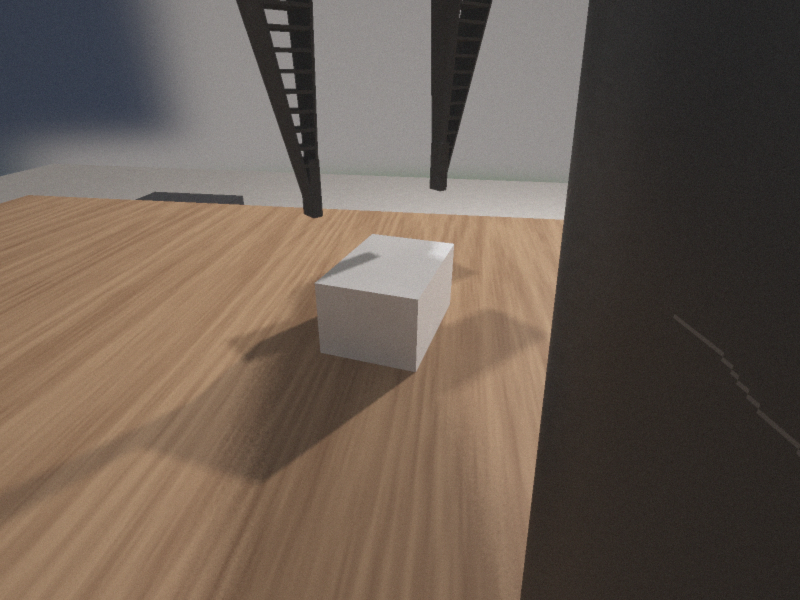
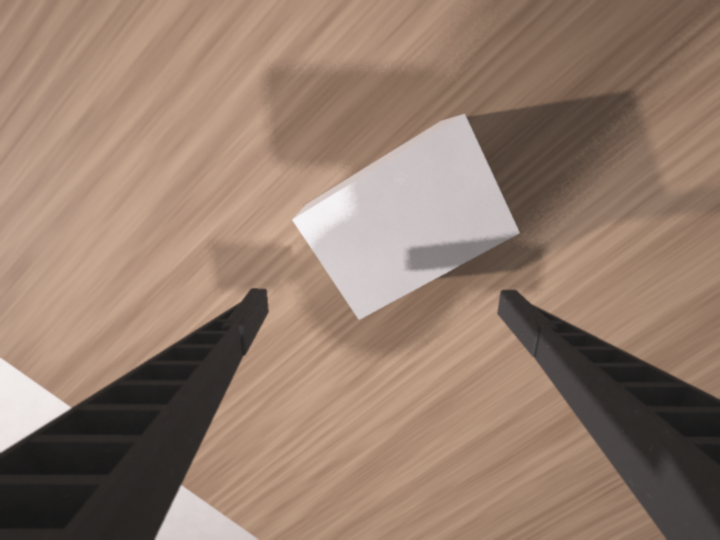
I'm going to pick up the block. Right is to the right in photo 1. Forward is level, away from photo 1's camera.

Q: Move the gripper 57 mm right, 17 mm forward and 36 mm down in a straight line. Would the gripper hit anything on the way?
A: Yes
